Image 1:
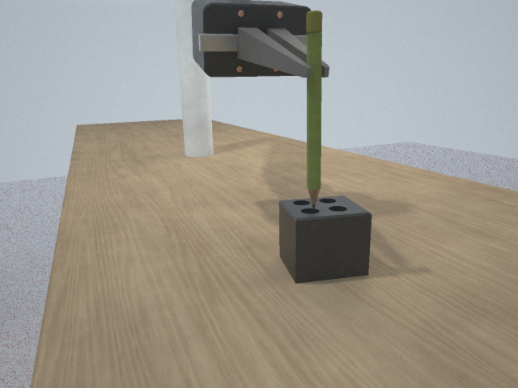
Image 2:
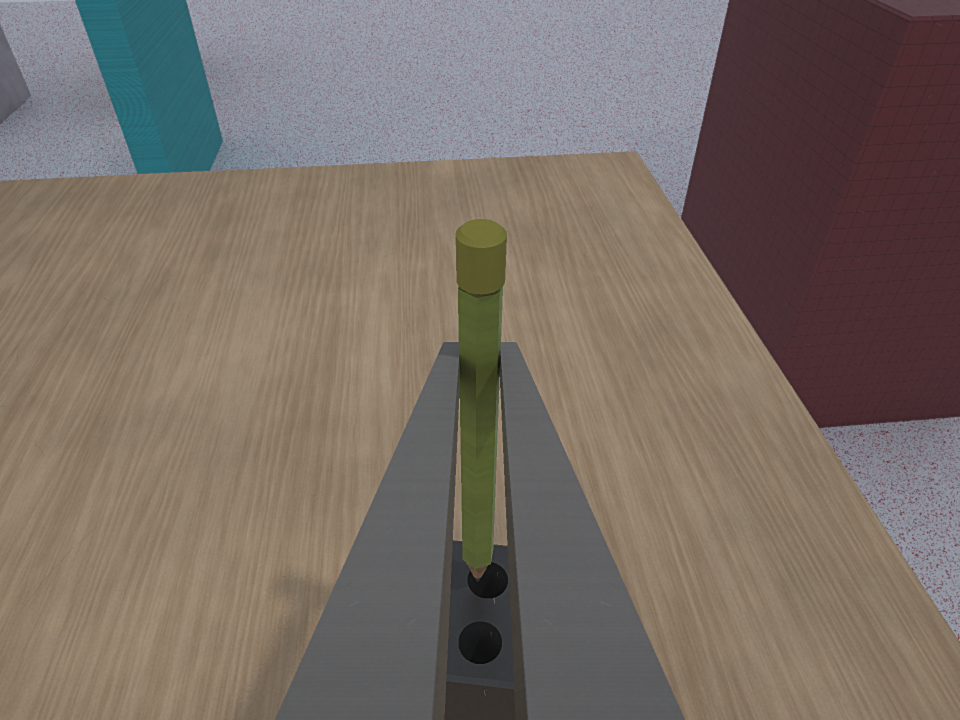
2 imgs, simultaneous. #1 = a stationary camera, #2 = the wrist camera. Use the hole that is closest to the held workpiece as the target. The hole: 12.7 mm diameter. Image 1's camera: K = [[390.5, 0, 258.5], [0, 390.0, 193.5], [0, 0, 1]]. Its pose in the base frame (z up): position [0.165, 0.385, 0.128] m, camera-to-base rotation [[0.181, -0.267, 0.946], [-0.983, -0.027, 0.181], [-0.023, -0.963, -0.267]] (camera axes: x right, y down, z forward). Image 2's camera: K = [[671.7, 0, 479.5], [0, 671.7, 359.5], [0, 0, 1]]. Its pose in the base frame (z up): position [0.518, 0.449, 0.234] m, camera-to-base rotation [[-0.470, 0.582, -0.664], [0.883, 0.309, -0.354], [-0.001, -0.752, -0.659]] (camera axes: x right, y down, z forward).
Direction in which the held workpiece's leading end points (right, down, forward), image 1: [0.03, 0.96, 0.26]

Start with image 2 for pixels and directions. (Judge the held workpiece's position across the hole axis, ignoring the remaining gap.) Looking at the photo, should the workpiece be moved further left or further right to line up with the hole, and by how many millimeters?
Further right, 3 mm
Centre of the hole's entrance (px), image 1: (310, 211)
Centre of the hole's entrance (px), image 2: (487, 579)
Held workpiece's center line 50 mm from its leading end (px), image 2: (478, 478)

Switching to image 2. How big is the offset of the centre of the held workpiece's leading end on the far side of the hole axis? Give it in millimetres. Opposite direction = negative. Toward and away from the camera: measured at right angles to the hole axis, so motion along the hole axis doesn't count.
-1

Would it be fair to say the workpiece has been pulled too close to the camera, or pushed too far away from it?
pulled
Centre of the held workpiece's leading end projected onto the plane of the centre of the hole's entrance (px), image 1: (313, 210)
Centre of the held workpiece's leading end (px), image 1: (313, 208)
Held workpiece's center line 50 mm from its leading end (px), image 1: (313, 135)
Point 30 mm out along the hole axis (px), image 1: (310, 167)
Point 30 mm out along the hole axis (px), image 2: (488, 522)
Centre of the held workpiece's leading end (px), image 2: (477, 580)

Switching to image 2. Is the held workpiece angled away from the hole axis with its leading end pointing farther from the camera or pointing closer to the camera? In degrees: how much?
Farther, 0.6°
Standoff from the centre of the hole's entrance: 1 mm
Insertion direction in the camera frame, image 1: [0.02, 0.96, 0.27]

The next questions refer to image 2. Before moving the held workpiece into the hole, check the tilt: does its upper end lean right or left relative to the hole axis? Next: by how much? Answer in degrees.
Right, 0.5°
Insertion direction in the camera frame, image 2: [0.00, 0.75, 0.66]
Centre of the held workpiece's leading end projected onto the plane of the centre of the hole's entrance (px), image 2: (477, 582)
